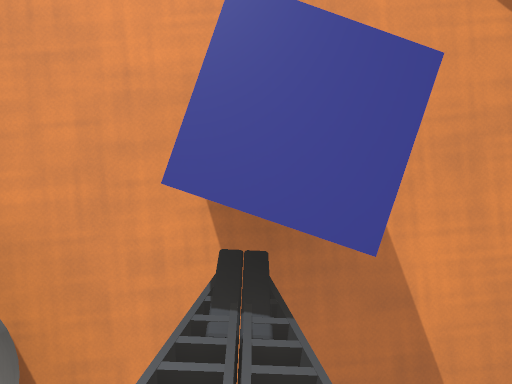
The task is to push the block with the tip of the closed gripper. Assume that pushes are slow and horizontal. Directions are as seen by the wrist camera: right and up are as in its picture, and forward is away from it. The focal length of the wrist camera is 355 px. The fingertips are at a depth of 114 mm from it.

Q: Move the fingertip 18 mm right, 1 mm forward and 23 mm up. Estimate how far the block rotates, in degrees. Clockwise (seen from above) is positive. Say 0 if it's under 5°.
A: -20

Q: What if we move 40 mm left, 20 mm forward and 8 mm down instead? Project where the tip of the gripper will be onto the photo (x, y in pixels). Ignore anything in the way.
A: (138, 283)

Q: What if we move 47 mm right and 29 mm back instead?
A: (436, 302)
